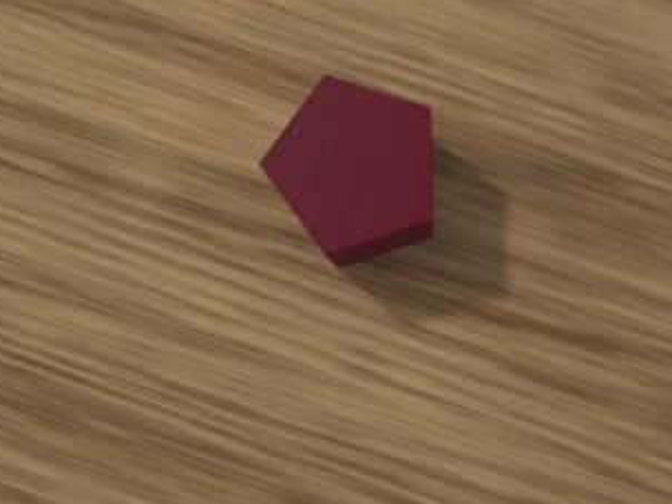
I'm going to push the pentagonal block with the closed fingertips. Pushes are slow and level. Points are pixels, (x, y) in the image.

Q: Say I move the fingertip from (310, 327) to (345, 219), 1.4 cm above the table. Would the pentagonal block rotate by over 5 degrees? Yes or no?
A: No
